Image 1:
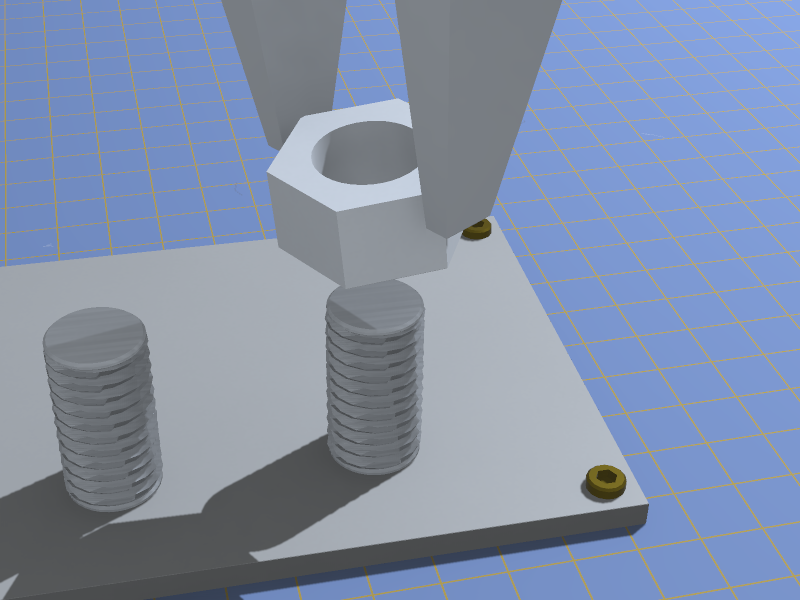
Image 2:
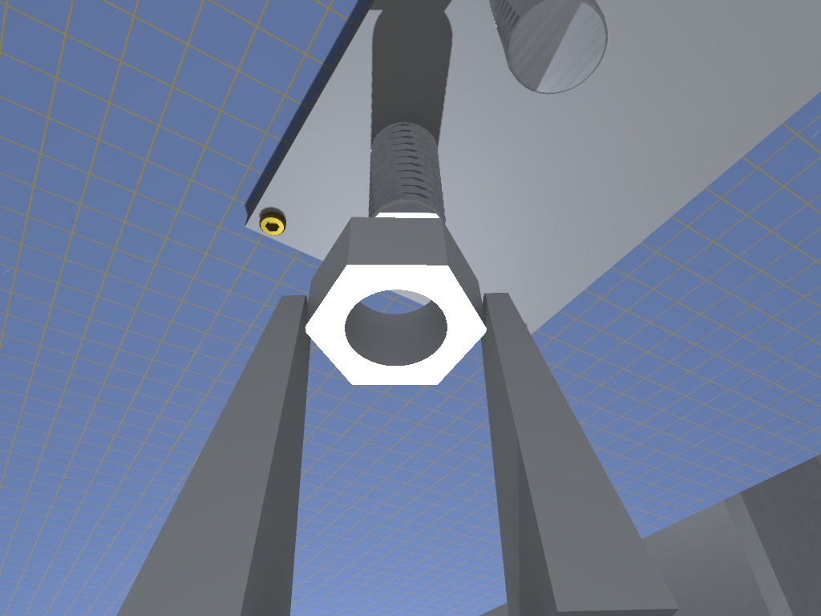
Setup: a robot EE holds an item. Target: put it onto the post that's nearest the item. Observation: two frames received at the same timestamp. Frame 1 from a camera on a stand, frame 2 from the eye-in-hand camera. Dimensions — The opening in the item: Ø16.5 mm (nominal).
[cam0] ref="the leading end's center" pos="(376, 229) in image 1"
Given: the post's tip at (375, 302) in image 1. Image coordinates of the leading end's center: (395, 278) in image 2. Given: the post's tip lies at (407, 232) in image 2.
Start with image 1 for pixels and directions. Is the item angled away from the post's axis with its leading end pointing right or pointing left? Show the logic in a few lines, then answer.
Leading end at (376, 229)
10 mm back along its center line: (371, 172)
If it were straight, that would be at (377, 169)
The difference has a component of 6.0 px left
At about 6.96 px/mm, that's 6.0 / 6.96 = 0.9 mm
Its tail end leans asin(0.9 / 10) = 5° that way, so its leading end points right
=> right
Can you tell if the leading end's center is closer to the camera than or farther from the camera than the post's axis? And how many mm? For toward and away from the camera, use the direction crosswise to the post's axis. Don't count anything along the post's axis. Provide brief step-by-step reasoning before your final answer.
Image 1: leading end at (376, 229), post at (375, 302)
Image 2: leading end at (395, 278), post at (407, 232)
Let g be the gap along the axis, d the offset away from image 1's camera, and s the offset to the right in image 1
s ≈ 0.2 mm
In image 1 it looks 10.9 mm out along the axis: 0.82 g + 0.57 d = 10.9
In image 2 it looks -2.4 mm across the axis (right is positive): 0.69 d - 0.72 s = -2.4
Solving: g = 15.6 mm, d = -3.3 mm
=> 3.3 mm closer
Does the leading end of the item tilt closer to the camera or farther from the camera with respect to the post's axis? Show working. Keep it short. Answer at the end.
If it were straight, the item would be seen about 58° from end-on
It's seen about 54° from end-on
Its tail end leans 58 - 54 = 4° closer to the camera, so its leading end points farther from the camera
=> farther
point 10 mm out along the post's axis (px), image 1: (375, 248)
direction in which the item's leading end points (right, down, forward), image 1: [0.07, 0.77, 0.63]
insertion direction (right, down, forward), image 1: [-0.02, 0.82, 0.57]
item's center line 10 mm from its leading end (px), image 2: (395, 315)
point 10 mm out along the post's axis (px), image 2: (408, 266)
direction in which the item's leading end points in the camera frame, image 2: [-0.03, -0.64, 0.77]
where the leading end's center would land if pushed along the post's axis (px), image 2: (394, 224)
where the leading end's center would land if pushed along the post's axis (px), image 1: (376, 314)
